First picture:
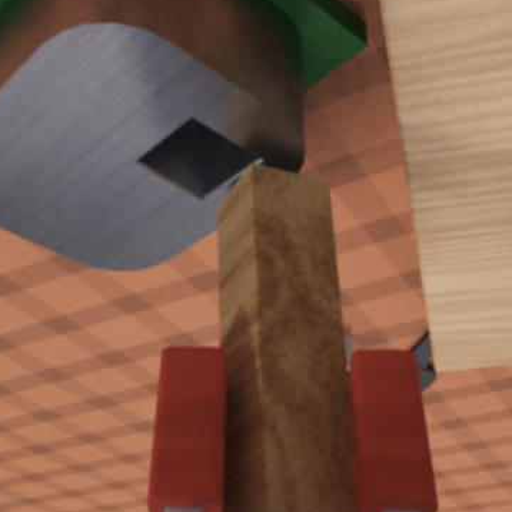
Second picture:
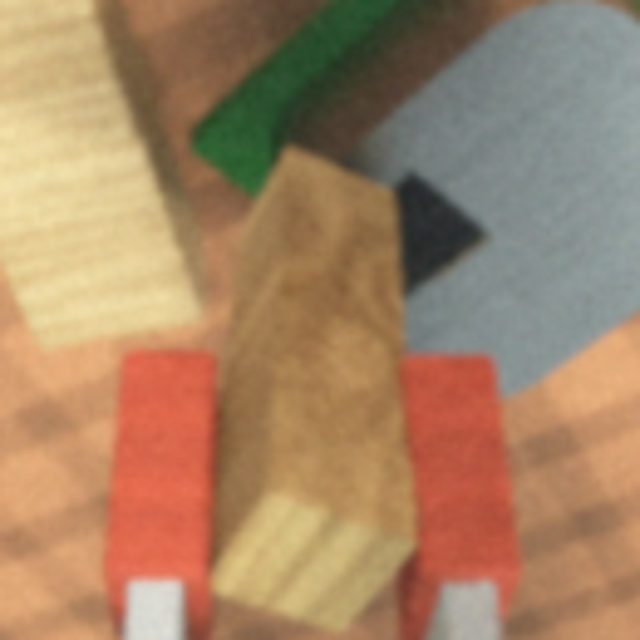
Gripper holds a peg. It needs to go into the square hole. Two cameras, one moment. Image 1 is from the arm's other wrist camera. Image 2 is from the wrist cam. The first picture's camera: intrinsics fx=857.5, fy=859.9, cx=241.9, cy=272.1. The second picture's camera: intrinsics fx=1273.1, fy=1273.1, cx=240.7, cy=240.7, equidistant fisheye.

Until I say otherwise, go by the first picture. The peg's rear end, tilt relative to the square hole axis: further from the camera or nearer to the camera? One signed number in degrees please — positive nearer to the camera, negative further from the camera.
-3
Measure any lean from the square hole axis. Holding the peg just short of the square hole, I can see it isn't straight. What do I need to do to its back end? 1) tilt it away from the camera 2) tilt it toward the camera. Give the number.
2
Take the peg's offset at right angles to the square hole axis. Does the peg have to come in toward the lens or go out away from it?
in
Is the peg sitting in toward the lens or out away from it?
out
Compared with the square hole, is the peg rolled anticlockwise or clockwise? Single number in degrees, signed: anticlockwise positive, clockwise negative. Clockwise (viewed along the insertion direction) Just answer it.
18
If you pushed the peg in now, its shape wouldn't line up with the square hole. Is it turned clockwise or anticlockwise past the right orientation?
It's turned anticlockwise past it.
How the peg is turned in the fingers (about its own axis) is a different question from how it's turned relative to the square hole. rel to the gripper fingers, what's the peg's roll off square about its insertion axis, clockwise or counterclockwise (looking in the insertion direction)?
clockwise
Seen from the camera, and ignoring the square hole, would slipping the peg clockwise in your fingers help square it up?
No
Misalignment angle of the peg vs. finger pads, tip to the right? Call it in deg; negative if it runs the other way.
-3
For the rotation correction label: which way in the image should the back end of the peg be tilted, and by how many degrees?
Left, 3°
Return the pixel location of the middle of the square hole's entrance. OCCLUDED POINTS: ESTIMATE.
(198, 161)
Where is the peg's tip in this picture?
(271, 195)
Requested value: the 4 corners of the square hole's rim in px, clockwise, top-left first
(136, 162), (192, 119), (259, 160), (203, 198)
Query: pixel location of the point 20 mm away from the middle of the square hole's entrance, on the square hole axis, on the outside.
(192, 269)
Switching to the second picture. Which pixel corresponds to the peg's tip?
(315, 213)
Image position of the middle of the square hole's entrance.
(409, 239)
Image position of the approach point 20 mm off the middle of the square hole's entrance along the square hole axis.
(426, 350)
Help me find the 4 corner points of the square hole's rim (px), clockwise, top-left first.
(329, 241), (413, 172), (489, 237), (406, 300)
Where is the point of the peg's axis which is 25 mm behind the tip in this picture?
(312, 350)
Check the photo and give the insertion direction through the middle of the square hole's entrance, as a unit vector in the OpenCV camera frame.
[0.01, -0.61, 0.79]
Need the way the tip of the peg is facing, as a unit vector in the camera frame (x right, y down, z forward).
[0.06, -0.57, 0.82]
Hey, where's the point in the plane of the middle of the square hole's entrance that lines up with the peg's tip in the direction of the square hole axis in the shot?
(314, 201)
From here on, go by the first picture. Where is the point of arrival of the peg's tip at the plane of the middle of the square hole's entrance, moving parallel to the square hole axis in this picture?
(271, 183)
